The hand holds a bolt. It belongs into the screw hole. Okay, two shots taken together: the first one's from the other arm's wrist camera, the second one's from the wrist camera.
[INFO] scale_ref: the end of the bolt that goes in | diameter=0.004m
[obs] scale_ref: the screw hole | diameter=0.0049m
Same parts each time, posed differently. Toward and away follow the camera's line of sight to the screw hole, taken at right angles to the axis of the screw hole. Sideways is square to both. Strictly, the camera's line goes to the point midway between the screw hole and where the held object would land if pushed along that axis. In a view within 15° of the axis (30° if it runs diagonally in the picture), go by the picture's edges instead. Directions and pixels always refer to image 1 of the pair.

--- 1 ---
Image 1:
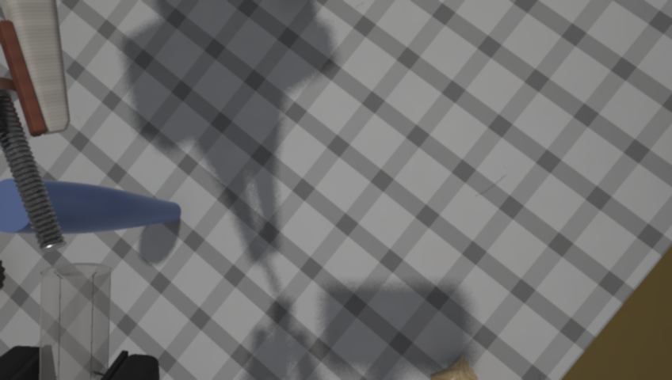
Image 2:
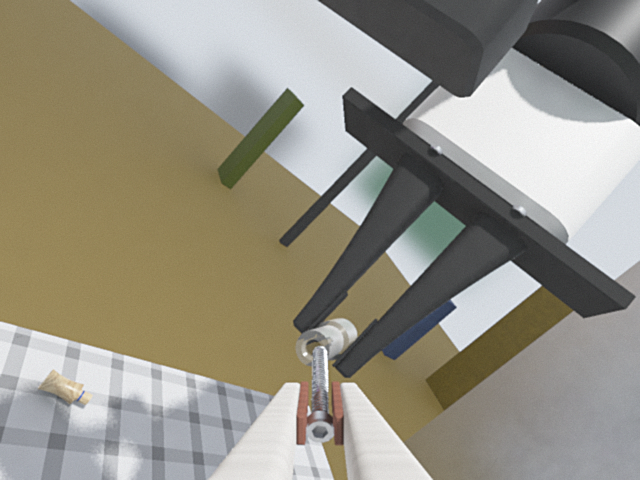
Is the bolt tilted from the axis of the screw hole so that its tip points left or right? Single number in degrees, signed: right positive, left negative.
+18
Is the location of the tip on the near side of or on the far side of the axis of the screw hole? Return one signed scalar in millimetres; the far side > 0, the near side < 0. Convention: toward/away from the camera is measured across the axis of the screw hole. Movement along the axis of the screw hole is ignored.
-0.3
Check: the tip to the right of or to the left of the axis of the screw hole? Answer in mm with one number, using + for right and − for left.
-3.4
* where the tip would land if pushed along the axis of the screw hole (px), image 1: (53, 272)

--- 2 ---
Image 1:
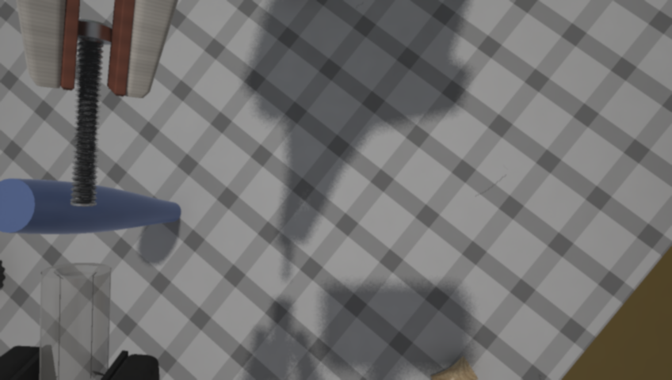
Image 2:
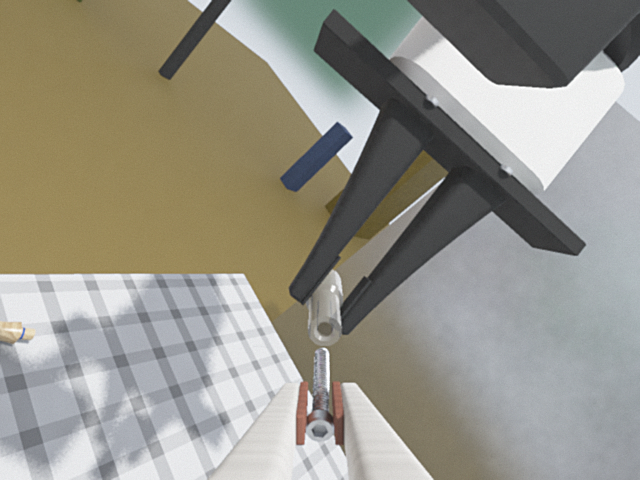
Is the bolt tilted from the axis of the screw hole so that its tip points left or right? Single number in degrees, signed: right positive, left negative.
-1
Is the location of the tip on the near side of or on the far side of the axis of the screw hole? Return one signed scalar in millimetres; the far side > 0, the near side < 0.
+1.0
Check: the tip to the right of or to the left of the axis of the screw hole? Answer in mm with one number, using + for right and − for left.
+0.7
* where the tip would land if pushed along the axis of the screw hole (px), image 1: (82, 268)

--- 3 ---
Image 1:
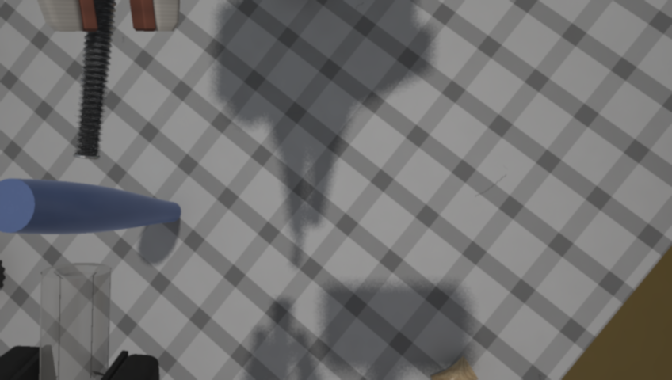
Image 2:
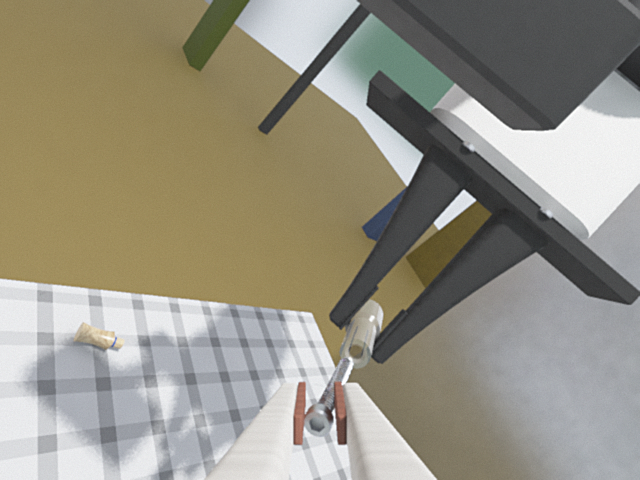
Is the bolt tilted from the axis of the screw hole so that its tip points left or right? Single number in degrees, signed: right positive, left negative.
-4
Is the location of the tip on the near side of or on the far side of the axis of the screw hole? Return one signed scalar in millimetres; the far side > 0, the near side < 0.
-5.8
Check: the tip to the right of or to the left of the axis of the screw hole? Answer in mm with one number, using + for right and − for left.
+1.0
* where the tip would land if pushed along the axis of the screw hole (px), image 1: (84, 279)

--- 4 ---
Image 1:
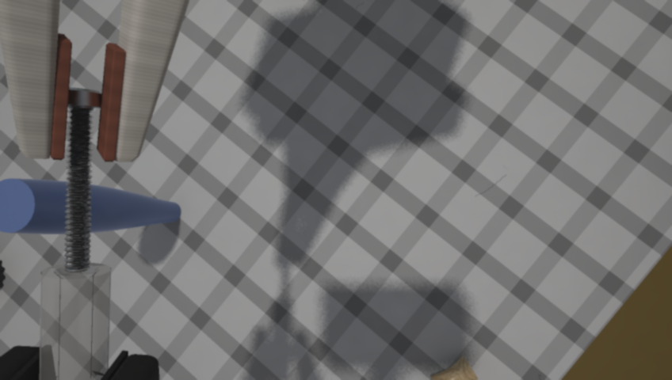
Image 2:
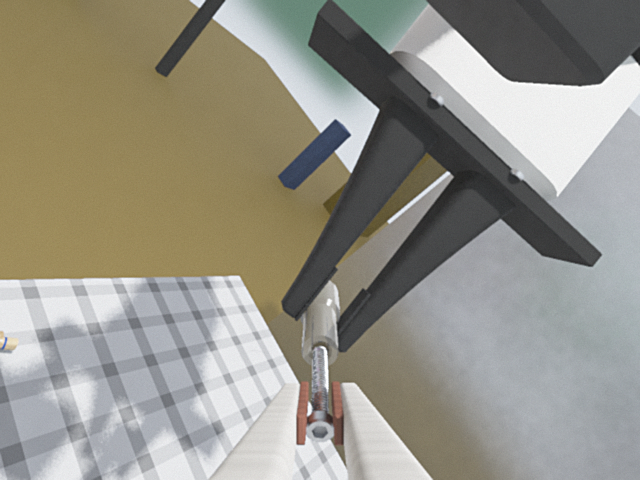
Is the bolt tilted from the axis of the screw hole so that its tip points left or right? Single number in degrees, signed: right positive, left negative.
0
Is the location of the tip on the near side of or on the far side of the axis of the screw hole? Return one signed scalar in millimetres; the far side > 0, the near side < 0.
0.0
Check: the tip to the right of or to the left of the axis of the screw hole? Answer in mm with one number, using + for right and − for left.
0.0
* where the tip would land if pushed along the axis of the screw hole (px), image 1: (77, 270)
